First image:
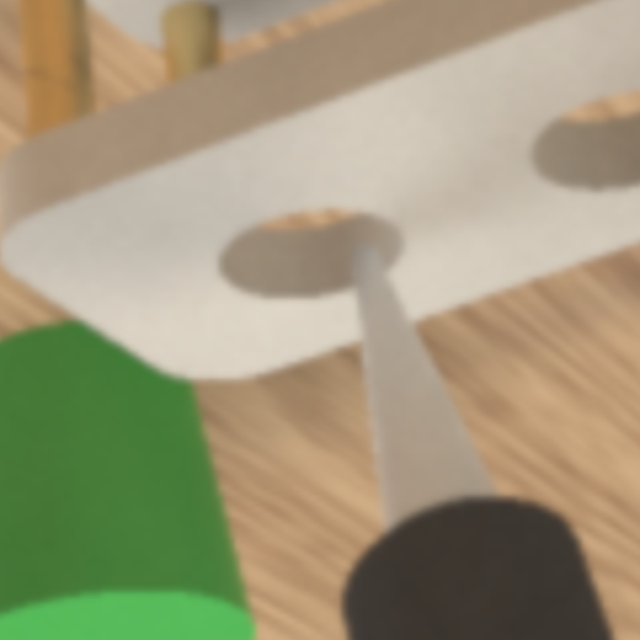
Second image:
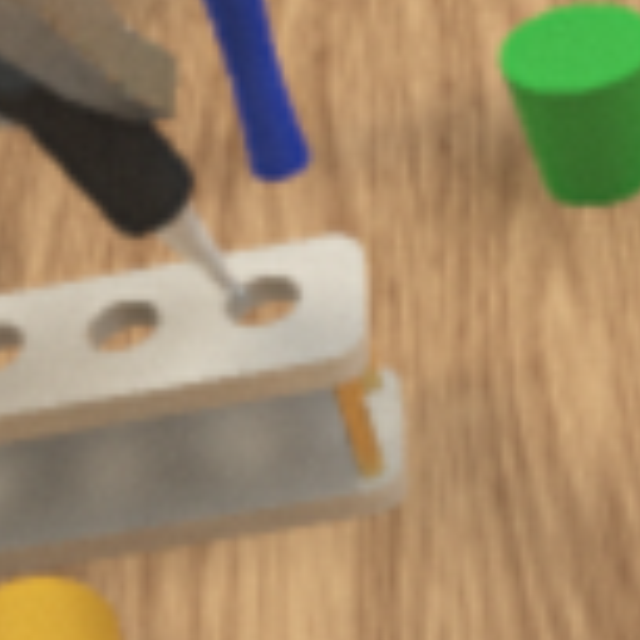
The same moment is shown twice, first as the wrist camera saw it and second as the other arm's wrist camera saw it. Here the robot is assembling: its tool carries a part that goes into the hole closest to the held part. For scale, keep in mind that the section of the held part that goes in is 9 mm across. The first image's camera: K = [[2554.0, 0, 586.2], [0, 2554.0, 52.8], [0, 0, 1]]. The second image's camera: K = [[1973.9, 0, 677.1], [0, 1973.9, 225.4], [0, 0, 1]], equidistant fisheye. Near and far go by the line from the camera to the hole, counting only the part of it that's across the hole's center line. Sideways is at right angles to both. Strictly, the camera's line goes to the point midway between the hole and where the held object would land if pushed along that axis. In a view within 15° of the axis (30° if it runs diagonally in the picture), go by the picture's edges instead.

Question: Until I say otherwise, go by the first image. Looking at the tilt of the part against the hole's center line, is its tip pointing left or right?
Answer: left
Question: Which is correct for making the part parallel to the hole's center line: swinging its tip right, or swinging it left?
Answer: right
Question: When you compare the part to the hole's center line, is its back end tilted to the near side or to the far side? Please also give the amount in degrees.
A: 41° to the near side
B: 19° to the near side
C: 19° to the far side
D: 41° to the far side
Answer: B
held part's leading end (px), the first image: (362, 251)
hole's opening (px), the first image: (311, 255)
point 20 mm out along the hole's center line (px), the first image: (346, 509)
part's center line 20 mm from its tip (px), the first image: (421, 446)
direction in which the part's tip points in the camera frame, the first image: [-0.27, -0.60, 0.76]
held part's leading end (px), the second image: (242, 297)
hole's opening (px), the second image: (262, 300)
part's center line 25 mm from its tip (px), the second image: (172, 219)
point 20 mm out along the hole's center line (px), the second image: (233, 209)
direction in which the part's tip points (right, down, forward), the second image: [0.29, 0.53, 0.79]
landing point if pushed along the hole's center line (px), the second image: (242, 299)
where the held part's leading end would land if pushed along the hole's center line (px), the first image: (361, 246)
